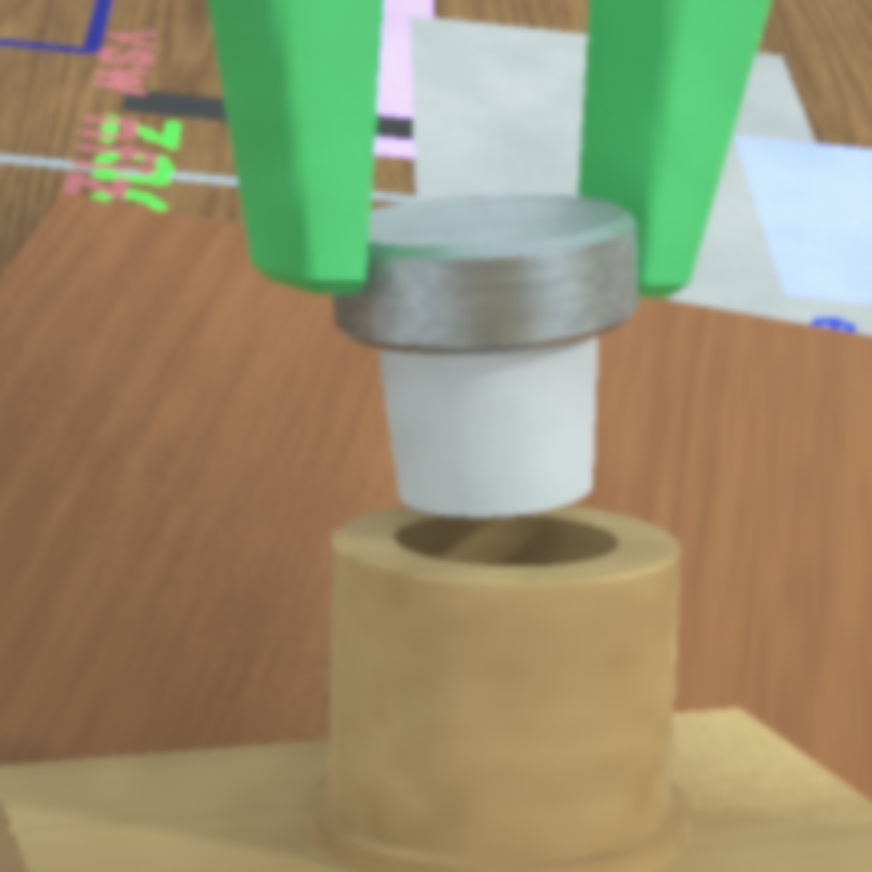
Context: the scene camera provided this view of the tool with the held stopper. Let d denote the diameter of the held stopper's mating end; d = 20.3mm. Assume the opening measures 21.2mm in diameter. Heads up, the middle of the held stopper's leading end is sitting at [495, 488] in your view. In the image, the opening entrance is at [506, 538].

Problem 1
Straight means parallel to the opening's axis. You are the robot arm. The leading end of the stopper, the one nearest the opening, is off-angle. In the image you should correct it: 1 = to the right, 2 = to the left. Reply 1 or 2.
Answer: 2

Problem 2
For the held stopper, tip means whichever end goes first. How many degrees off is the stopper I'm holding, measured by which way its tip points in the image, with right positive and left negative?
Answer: 4°

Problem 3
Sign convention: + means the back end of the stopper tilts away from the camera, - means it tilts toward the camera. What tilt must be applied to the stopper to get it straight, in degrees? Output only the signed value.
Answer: +4

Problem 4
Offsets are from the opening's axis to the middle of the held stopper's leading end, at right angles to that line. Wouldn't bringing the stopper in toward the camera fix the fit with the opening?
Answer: Yes

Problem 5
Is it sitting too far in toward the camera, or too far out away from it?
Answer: Too far out away from it
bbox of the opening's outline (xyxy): [394, 513, 618, 566]
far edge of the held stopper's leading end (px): [495, 462]
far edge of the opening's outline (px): [506, 513]
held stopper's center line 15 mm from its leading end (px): [487, 333]
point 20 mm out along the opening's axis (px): [512, 327]
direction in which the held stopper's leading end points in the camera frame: [0.05, 0.95, 0.30]
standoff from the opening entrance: 4 mm
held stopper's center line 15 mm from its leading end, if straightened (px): [499, 331]
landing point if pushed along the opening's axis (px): [494, 528]
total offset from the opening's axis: 4 mm
